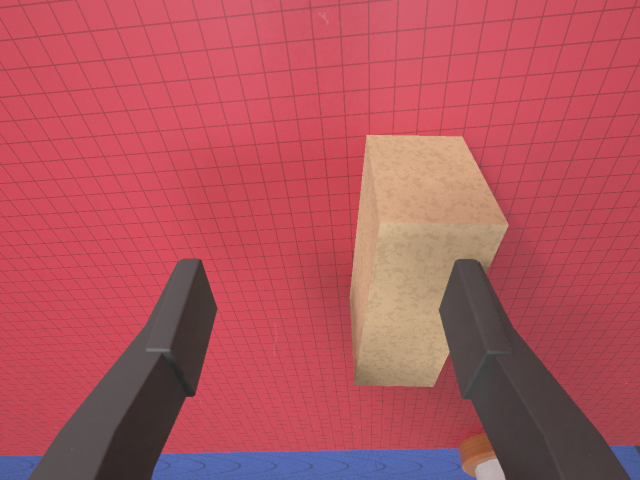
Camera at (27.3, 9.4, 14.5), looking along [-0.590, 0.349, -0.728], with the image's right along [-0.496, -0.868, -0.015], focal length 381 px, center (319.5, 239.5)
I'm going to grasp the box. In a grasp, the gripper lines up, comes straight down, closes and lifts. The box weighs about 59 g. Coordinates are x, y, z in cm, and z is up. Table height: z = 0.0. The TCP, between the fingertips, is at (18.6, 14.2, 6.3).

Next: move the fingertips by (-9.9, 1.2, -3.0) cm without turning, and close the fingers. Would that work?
Yes.

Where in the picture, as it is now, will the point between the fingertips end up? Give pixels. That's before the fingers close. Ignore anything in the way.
(394, 351)

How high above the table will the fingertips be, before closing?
3.3 cm

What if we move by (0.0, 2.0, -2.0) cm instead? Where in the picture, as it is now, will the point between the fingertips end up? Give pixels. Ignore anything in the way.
(281, 263)

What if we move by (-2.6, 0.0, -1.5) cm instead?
(358, 293)

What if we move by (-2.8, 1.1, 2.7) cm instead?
(340, 403)

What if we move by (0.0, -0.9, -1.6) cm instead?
(348, 243)

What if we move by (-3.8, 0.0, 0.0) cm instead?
(374, 340)

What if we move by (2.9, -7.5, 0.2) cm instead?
(563, 110)

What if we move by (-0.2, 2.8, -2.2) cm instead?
(270, 267)

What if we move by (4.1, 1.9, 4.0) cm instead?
(158, 350)
